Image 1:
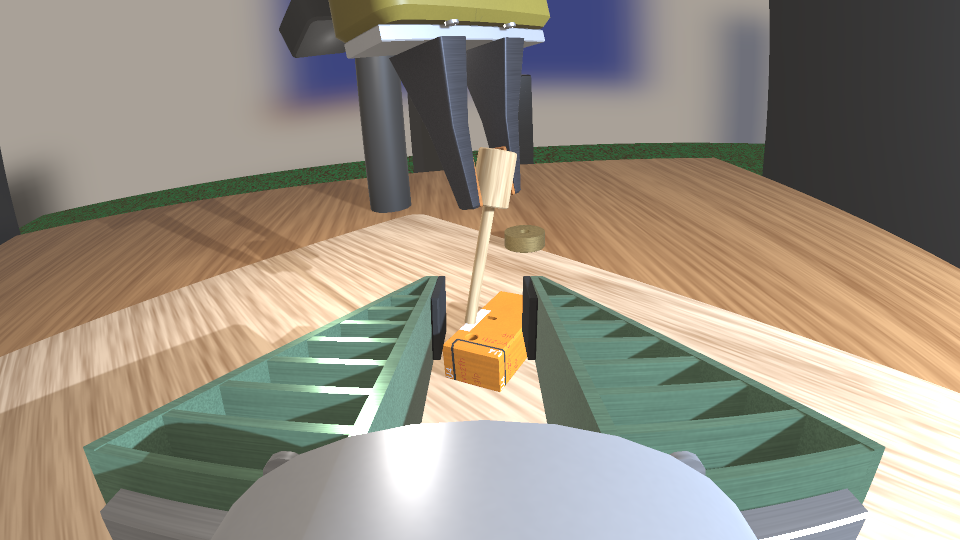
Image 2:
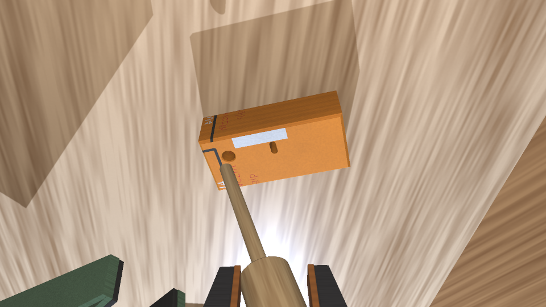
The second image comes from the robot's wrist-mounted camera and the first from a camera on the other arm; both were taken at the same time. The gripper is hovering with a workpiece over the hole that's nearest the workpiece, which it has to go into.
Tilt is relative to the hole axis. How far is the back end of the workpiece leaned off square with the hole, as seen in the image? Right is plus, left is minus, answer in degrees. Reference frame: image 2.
17°
